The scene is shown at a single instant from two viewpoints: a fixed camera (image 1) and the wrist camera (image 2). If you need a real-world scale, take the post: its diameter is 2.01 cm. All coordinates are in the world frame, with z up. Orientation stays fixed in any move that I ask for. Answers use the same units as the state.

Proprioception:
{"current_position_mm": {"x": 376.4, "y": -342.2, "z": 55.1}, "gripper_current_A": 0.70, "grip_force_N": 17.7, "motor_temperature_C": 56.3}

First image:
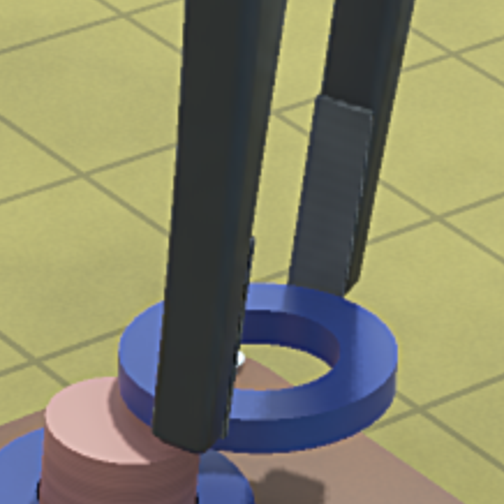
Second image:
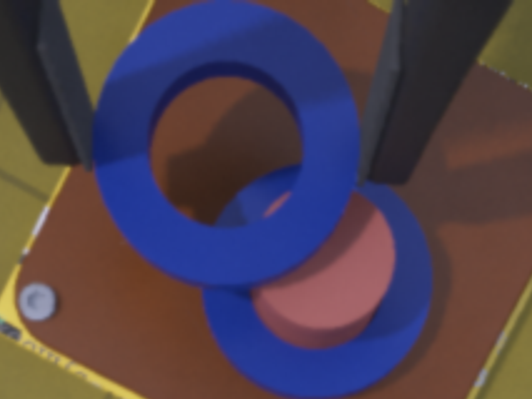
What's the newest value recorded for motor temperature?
56.3 C
